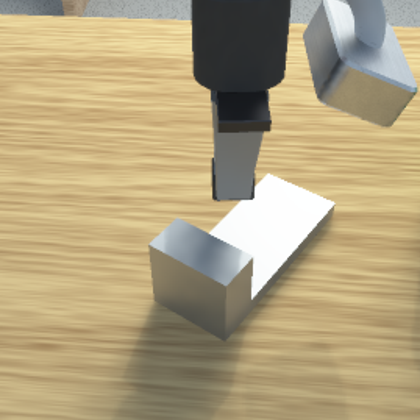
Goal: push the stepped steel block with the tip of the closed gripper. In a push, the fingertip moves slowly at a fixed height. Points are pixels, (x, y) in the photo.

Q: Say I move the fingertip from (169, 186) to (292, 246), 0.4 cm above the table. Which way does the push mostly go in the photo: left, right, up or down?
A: right

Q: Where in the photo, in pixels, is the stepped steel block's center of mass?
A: (230, 258)

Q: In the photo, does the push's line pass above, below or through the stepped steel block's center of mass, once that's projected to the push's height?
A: Above it

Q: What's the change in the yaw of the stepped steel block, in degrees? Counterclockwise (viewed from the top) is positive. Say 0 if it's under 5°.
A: -45
